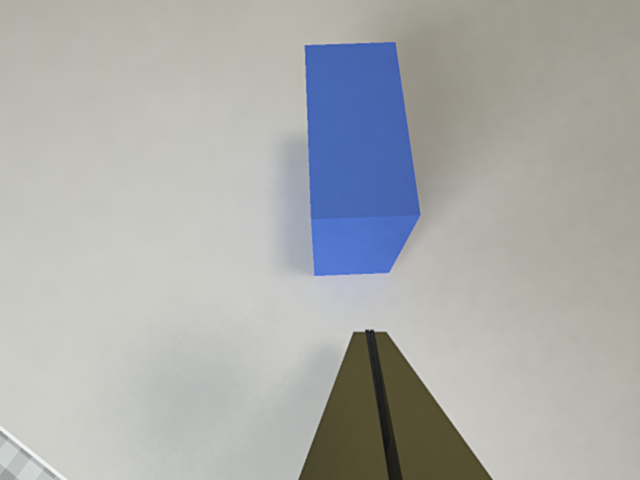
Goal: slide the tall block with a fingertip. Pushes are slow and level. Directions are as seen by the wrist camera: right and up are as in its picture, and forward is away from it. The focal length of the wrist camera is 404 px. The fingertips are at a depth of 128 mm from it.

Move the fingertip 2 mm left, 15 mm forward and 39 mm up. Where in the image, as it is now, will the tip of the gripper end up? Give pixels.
(357, 224)

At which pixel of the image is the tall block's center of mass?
(351, 170)

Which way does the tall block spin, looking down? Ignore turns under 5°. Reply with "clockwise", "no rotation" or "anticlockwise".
no rotation

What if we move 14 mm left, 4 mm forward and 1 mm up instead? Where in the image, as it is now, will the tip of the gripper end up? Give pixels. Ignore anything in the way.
(323, 339)

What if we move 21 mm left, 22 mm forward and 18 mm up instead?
(304, 281)
